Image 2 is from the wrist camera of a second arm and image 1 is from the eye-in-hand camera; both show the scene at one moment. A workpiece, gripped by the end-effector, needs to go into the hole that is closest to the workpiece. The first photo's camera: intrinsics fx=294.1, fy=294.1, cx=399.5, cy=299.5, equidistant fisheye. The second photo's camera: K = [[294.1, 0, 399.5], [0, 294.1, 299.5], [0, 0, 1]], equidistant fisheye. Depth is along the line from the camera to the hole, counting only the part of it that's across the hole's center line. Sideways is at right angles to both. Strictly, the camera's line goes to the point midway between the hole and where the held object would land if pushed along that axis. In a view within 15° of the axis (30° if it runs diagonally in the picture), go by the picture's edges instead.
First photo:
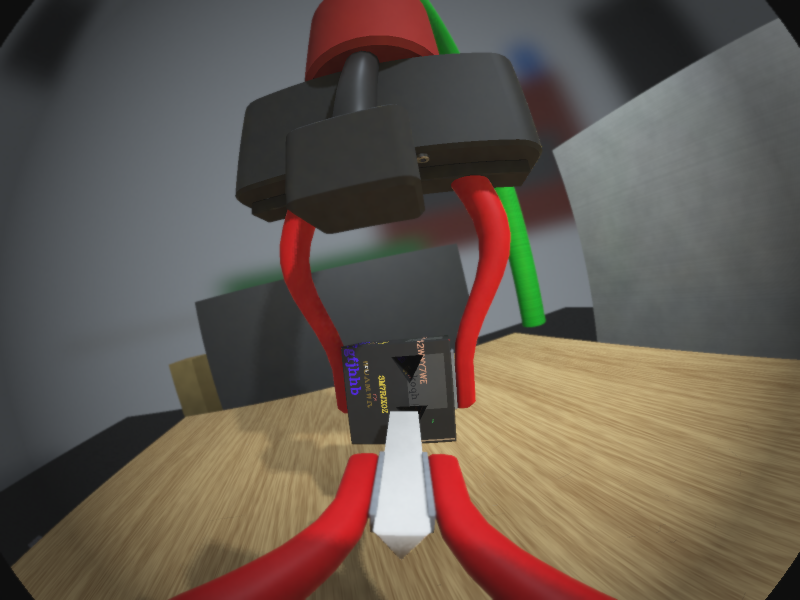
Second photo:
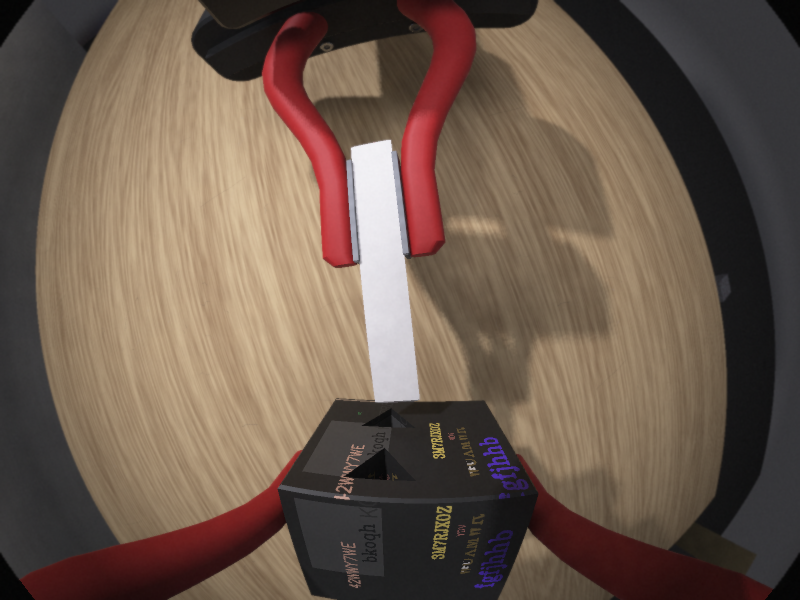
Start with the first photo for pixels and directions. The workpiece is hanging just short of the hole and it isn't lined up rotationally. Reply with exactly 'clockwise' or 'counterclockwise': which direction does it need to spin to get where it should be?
counterclockwise
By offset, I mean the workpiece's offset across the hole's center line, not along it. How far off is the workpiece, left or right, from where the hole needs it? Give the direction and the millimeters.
2.2 mm left
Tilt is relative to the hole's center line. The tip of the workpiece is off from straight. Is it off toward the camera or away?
toward
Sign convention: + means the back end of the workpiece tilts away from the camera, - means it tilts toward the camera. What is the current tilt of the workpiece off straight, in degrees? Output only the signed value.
+2
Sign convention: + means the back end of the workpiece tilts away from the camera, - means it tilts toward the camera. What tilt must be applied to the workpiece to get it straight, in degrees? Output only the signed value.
-2
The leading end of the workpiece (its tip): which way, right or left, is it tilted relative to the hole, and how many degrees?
Left, 9°
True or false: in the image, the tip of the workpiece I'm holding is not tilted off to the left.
False
